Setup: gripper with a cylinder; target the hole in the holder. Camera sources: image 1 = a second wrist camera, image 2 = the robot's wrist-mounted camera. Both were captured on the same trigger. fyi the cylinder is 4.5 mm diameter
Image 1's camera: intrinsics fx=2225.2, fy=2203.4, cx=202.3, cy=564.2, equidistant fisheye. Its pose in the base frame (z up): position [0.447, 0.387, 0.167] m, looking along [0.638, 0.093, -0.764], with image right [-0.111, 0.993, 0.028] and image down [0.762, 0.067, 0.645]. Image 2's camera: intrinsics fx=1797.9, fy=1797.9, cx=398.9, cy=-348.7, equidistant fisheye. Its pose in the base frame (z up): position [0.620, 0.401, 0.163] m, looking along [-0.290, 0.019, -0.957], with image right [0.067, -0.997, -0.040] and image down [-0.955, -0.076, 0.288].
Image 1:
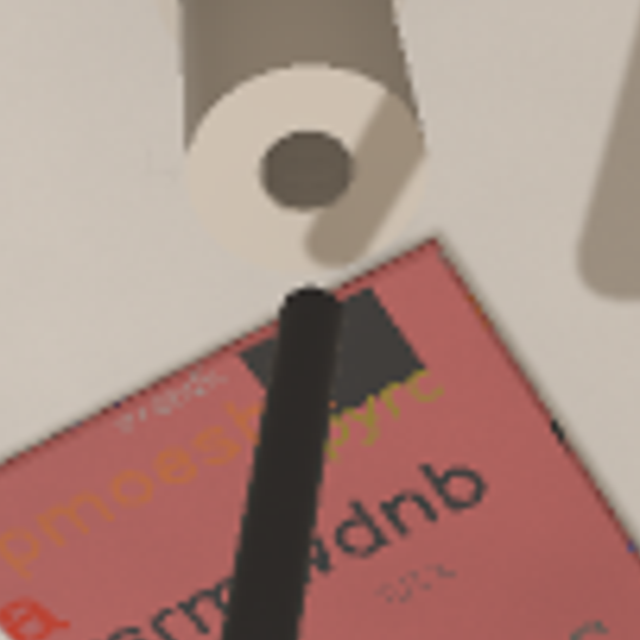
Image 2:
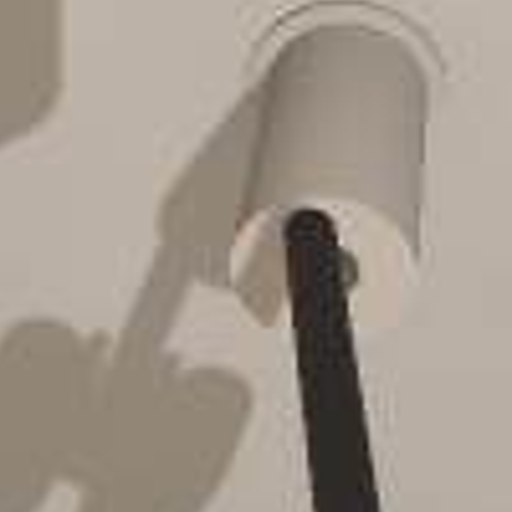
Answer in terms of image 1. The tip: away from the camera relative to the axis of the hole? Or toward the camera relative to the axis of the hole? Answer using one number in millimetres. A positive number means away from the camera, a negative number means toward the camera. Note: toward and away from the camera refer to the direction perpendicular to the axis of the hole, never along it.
8.4

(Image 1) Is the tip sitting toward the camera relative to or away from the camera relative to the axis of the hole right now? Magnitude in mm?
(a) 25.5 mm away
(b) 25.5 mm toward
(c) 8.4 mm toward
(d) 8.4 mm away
d

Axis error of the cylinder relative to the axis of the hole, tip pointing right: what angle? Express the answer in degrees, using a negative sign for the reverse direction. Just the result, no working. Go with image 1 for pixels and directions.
9

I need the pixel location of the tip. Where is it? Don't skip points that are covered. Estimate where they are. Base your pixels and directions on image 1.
(313, 308)

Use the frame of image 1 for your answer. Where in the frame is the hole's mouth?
(307, 172)

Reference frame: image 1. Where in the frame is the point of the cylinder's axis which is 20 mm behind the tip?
(285, 483)

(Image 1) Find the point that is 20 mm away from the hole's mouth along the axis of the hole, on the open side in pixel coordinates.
(329, 333)

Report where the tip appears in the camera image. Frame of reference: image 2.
(308, 226)

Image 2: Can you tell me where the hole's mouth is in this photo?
(323, 273)

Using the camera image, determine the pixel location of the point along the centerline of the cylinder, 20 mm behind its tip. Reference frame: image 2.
(328, 372)

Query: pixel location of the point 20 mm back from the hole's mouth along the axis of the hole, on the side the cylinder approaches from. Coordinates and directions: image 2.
(304, 419)

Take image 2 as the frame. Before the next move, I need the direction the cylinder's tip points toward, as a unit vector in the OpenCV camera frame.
[-0.12, -0.27, 0.95]

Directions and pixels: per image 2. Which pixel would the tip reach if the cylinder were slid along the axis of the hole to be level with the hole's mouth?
(313, 196)

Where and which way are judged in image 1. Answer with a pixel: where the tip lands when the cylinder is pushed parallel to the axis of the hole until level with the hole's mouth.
(309, 273)

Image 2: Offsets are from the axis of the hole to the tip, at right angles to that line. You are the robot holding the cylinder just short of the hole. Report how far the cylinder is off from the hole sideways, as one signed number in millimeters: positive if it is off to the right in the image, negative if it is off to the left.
-1.8 mm

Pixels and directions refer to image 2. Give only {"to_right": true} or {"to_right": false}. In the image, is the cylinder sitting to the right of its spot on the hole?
{"to_right": false}

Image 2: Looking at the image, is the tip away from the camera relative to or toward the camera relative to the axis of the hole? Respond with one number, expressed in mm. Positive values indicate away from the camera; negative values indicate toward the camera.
-8.2

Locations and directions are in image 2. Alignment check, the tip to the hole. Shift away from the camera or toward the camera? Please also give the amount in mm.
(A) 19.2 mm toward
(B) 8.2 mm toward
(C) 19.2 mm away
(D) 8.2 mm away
D
